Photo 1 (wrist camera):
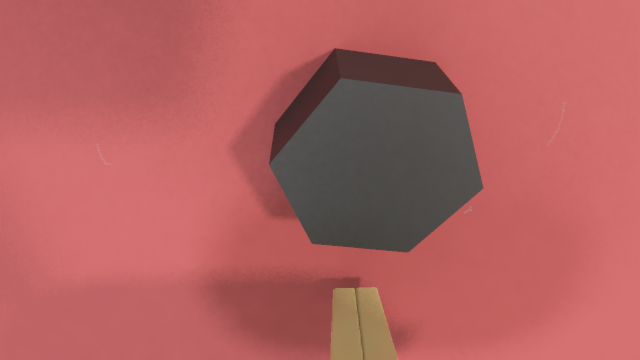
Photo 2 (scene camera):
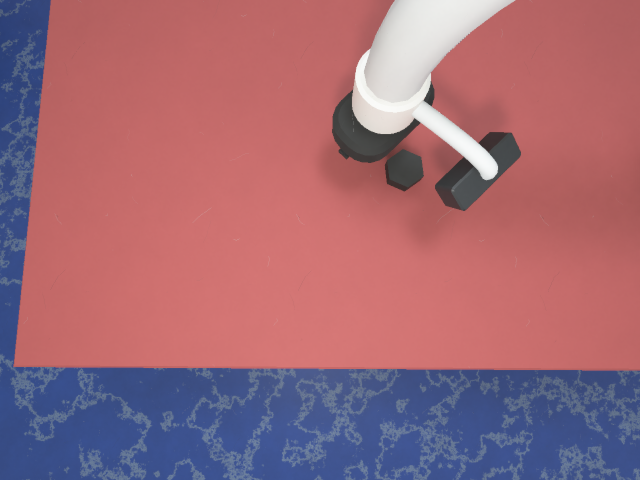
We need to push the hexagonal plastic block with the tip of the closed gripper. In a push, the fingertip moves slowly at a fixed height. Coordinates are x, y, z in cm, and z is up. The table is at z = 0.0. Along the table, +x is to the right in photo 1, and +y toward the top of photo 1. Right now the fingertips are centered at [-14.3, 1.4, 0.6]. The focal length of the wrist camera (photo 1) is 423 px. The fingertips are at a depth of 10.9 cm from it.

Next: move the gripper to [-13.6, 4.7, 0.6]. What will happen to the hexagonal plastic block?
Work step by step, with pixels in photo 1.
The push goes from [354, 301] to [392, 194].
In photo 1, it goes mostly up.
The center of mass is at [372, 154]. Projected to the push's height, it's at [371, 147].
The push's line passes right of the center of mass.
Pushing up, right of the center of mass, turns it counterclockwise.
Answer: It slides, and turns counterclockwise by about 10° (seen from above).
